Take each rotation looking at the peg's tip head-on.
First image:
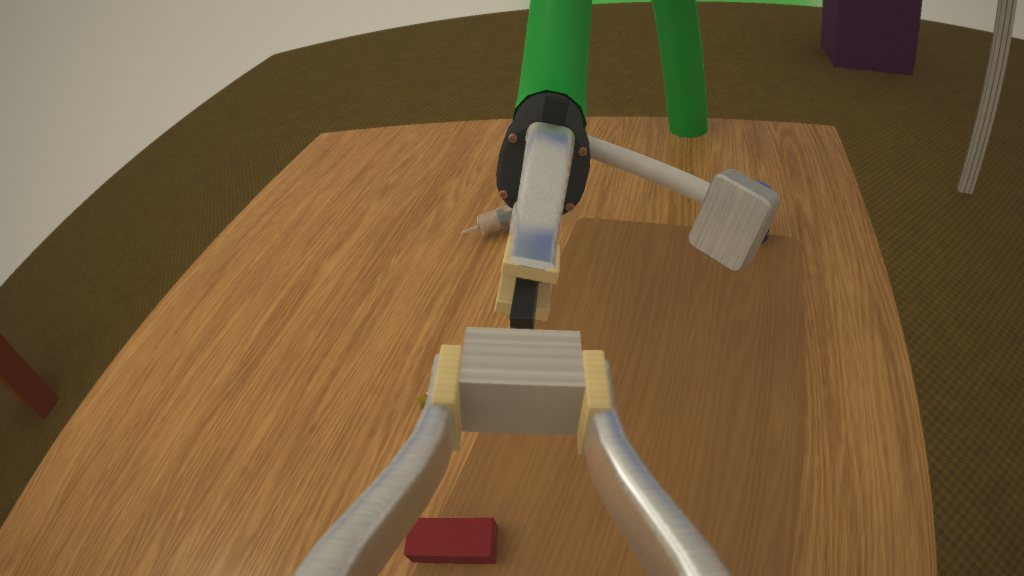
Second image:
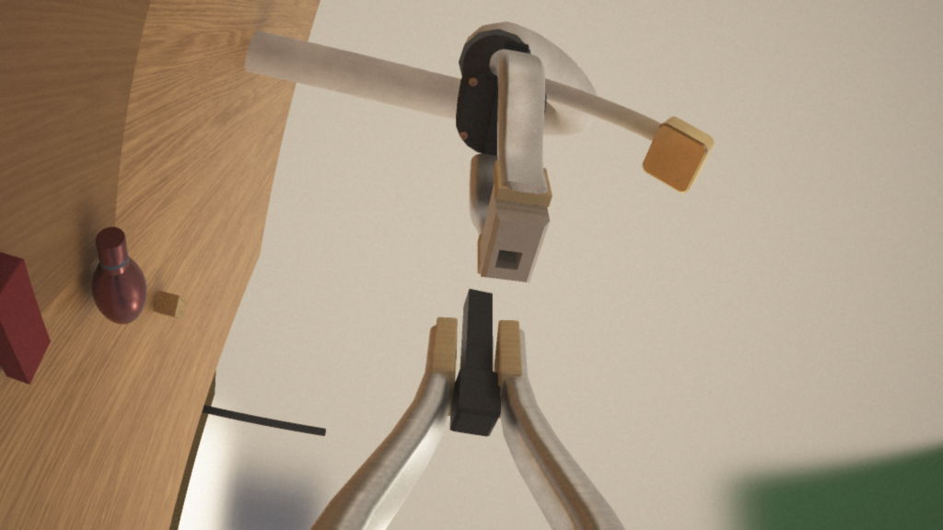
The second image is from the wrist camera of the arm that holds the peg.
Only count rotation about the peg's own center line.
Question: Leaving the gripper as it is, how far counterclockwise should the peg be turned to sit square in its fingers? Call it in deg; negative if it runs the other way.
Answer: -12
